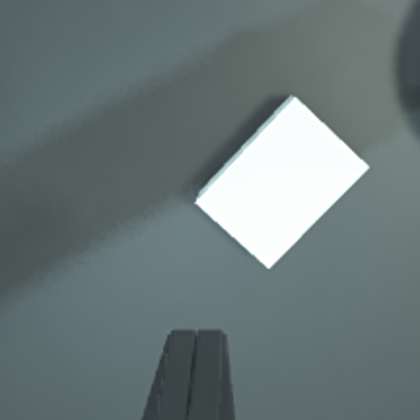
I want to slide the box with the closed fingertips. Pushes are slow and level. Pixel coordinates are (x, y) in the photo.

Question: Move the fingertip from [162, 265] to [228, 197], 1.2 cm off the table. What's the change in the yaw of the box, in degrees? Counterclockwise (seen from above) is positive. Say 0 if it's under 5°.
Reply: -13
